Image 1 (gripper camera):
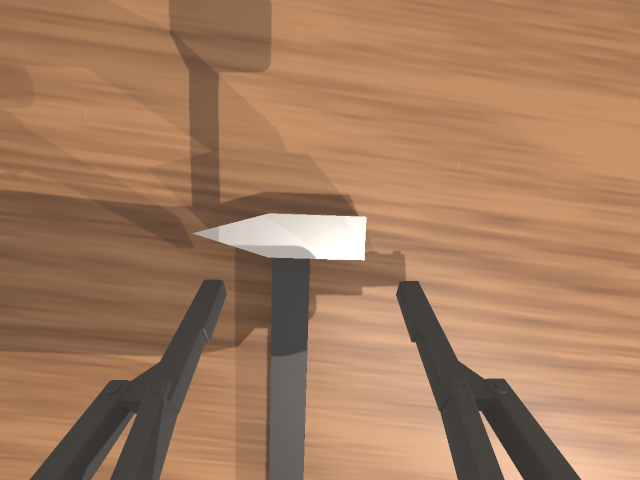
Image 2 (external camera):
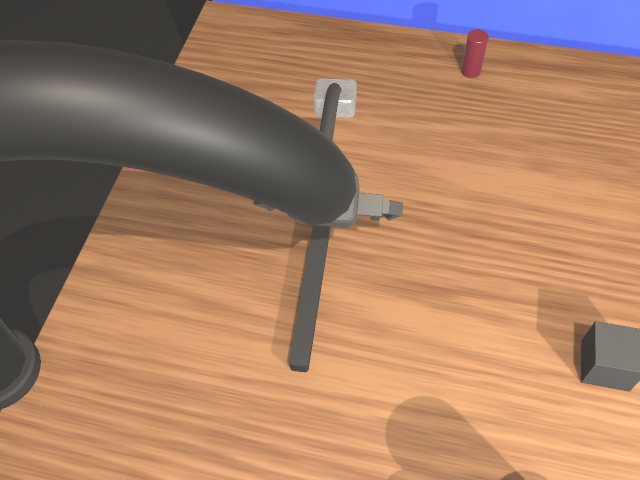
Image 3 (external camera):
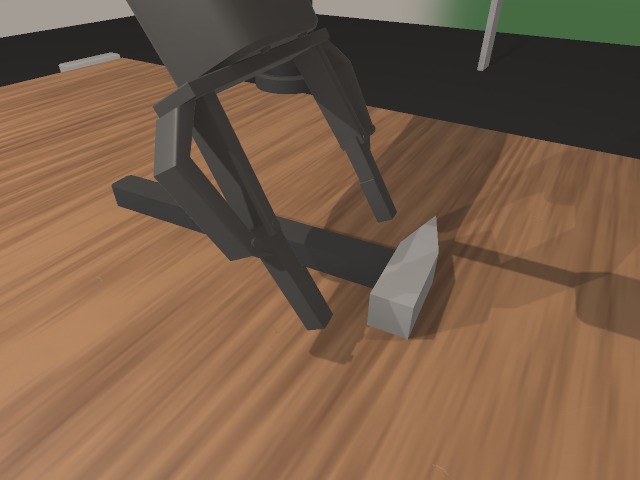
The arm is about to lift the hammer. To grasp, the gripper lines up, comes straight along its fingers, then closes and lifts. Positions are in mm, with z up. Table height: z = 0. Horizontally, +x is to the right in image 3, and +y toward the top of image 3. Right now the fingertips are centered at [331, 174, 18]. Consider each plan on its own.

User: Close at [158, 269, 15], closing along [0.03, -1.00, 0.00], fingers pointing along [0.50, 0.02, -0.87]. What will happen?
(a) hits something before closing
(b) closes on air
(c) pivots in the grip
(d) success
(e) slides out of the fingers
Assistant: e

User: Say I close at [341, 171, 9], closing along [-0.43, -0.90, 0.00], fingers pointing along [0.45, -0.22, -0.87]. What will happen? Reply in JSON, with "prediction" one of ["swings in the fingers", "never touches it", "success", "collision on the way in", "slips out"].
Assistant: {"prediction": "success"}

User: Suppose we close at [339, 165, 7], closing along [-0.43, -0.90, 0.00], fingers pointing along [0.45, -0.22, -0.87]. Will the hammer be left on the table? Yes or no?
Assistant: No
